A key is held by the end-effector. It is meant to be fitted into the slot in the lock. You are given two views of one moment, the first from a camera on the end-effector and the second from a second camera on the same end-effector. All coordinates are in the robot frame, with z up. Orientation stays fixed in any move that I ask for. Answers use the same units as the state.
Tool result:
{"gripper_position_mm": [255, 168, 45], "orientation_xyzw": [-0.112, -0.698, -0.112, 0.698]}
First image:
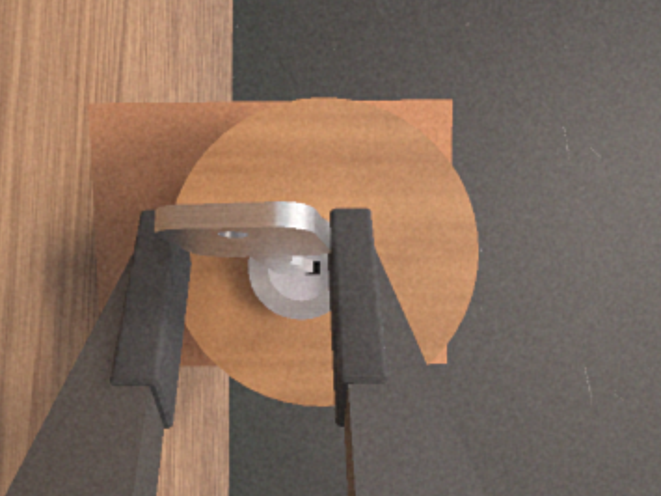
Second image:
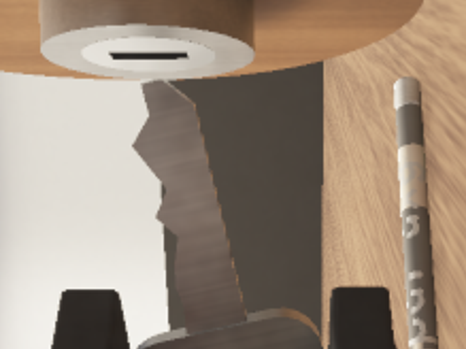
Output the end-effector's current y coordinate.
168 mm

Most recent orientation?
[-0.112, -0.698, -0.112, 0.698]
